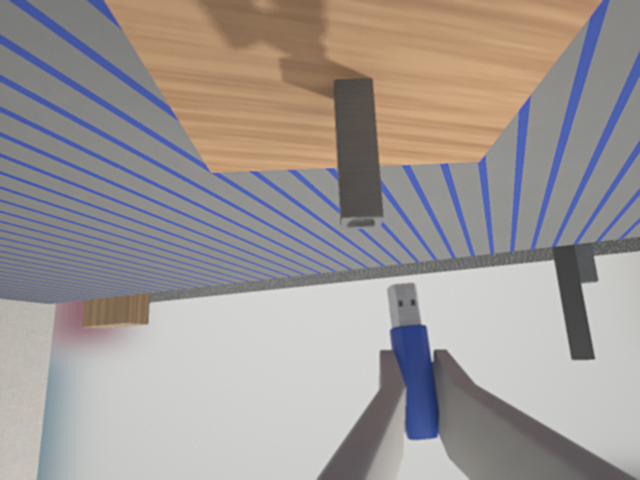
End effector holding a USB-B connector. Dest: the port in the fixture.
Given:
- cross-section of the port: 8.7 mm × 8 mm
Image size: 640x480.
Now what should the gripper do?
Tilt the USB-B connector's back end 3° left, pivoting on its tip. Move the USB-B connector 11 mm left and 2 mm to the far side. Then push it straight in.
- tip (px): [401, 285]
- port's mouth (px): [361, 223]
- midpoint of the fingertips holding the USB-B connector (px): [412, 383]
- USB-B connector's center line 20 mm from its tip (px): [411, 356]
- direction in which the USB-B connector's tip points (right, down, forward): [-0.09, -0.96, 0.26]
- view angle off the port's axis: 73°
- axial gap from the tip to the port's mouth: 20 mm
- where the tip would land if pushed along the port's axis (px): [396, 218]
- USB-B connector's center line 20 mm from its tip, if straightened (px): [408, 356]
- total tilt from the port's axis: 3°
